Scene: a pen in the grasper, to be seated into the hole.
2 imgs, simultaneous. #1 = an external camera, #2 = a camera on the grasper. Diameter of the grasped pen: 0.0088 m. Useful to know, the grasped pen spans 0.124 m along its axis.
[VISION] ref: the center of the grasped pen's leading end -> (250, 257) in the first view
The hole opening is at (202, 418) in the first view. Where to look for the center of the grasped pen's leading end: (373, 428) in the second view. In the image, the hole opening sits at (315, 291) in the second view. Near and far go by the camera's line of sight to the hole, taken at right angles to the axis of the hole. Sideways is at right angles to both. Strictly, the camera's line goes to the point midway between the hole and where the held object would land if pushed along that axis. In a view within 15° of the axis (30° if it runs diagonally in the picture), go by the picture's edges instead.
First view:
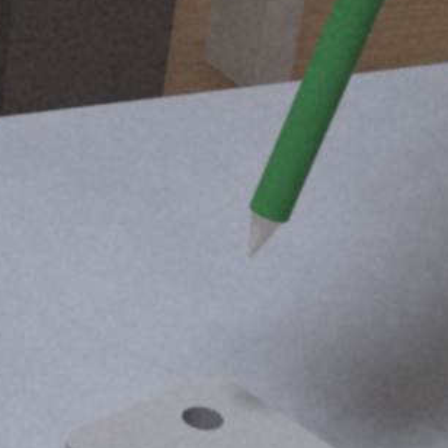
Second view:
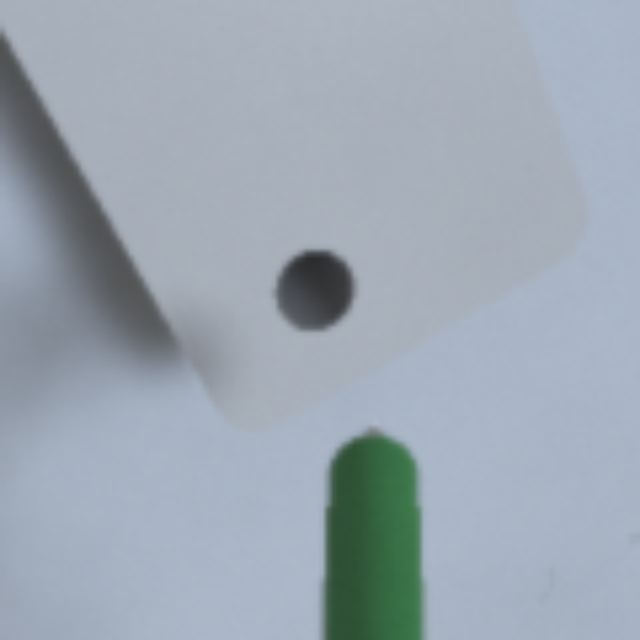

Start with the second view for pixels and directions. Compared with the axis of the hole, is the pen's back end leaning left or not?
Yes
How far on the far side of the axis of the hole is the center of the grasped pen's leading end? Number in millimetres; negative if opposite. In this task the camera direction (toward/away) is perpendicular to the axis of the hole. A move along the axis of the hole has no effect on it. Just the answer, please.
-3.8
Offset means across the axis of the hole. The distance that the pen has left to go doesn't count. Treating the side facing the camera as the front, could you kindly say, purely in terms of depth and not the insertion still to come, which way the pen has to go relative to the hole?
Toward the back
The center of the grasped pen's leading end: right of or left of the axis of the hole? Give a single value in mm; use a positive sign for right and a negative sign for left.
-1.7
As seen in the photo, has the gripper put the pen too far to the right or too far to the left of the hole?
It has put it too far to the left.
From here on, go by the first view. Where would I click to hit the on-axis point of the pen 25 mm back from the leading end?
(295, 151)
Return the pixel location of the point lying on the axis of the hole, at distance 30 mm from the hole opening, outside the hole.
(222, 303)
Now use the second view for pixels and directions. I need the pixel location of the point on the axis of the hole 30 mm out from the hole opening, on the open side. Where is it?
(375, 396)
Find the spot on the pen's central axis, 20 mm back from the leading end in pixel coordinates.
(373, 524)
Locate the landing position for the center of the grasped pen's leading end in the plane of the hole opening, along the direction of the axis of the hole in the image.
(287, 271)
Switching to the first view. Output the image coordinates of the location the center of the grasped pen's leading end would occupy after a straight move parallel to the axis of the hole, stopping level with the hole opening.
(220, 423)
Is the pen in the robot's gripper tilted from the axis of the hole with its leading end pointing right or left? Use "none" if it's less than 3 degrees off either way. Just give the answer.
Left
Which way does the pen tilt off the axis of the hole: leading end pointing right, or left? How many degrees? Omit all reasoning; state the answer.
12 degrees left
